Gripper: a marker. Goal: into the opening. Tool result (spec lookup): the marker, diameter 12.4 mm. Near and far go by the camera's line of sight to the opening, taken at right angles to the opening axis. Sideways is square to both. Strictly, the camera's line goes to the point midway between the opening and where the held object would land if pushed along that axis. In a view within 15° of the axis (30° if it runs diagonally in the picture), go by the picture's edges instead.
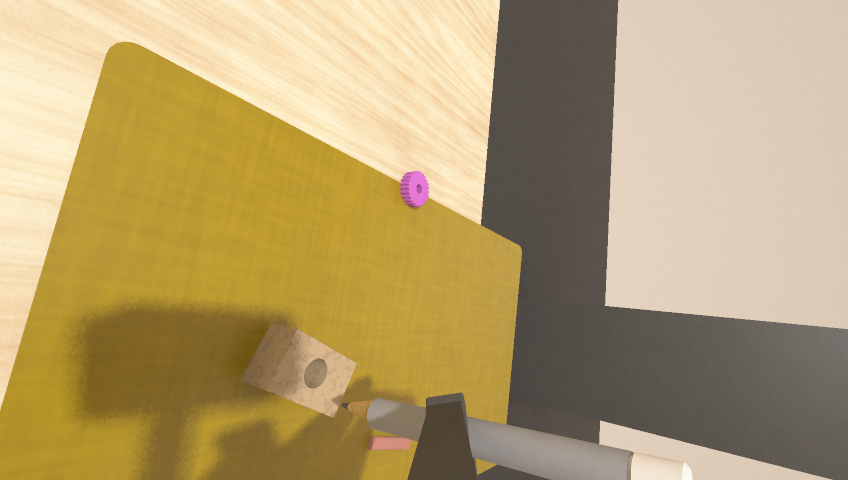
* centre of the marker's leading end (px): [342, 404]
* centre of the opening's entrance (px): [316, 373]
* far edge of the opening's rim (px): [326, 377]
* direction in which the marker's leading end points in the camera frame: [-0.78, 0.09, 0.62]
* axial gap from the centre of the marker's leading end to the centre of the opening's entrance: 19.5 mm
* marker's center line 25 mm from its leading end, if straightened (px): [383, 419]
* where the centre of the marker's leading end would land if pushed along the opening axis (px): [314, 394]
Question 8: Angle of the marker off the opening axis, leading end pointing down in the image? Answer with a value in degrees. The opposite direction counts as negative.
4
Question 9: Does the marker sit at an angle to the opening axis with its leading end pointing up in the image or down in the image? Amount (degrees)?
4° down
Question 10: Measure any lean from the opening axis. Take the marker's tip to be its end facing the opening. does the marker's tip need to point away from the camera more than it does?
no
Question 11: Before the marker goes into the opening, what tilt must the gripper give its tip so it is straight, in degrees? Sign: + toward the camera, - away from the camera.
+5°
